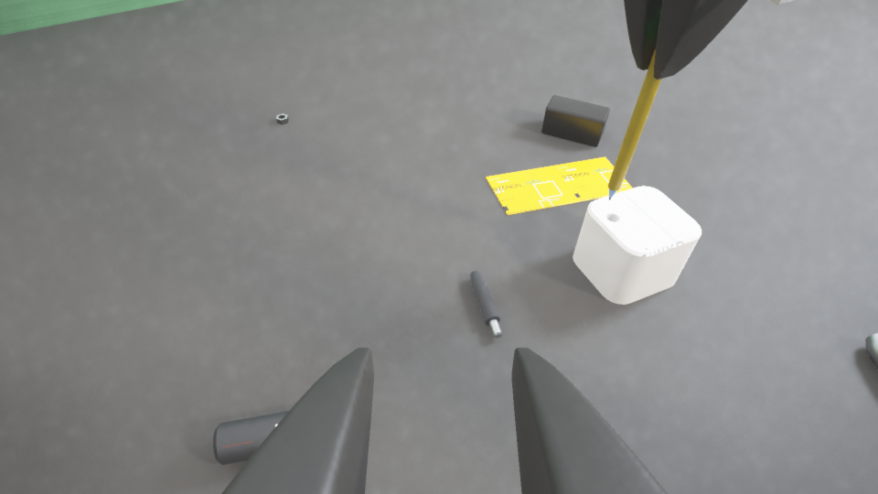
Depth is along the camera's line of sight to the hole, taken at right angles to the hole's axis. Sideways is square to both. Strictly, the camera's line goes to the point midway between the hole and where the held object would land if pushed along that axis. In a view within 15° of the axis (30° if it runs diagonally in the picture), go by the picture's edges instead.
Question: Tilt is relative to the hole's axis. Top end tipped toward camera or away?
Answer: toward
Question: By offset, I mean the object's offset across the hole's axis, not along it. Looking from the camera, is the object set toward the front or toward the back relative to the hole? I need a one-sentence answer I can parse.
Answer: It is set toward the back.
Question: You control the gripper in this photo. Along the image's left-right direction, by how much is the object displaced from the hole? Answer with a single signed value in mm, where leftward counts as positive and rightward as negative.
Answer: +5 mm
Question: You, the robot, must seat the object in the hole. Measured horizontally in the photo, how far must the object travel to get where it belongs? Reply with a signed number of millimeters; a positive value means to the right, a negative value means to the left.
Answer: +5 mm
